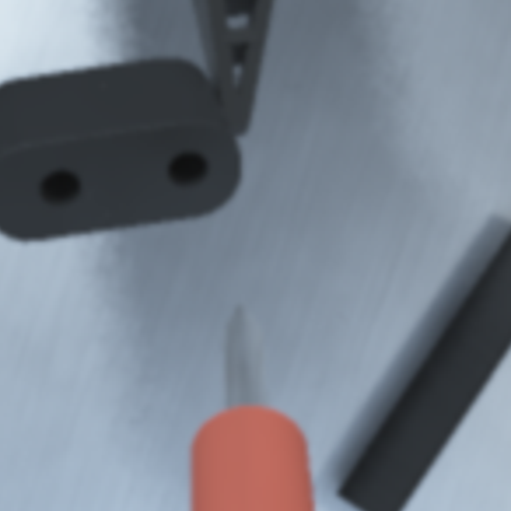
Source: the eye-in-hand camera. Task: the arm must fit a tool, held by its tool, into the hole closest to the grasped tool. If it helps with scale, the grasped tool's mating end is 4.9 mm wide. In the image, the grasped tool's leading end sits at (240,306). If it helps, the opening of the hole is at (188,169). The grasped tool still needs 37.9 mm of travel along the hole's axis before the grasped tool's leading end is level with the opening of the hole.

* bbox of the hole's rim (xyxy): [167, 151, 208, 187]
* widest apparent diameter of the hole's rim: 42 px
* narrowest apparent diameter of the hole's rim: 35 px
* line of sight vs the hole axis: 31°
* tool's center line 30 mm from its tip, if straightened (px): (297,459)
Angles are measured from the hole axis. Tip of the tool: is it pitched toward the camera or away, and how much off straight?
Away, 9°
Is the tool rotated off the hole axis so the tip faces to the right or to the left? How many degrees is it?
right, 8°
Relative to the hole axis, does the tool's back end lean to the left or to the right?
left
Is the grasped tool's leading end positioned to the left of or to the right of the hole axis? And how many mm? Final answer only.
0 mm
